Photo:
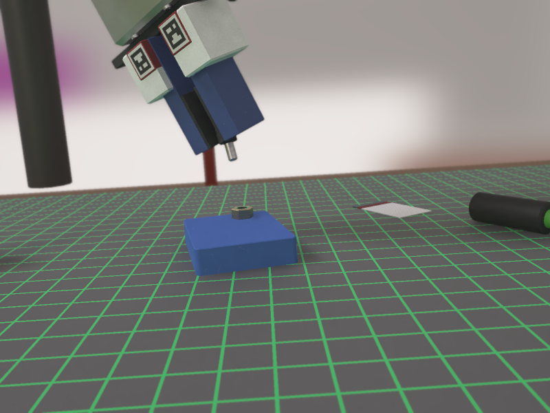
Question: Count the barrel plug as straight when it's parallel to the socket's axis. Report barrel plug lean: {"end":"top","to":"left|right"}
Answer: {"end":"top","to":"left"}
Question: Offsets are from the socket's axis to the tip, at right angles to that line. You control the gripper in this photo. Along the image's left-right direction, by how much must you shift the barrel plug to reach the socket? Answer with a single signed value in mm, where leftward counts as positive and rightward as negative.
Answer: -2.9 mm
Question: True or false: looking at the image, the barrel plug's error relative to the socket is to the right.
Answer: False
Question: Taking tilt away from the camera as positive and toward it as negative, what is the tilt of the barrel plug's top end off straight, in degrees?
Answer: +15°
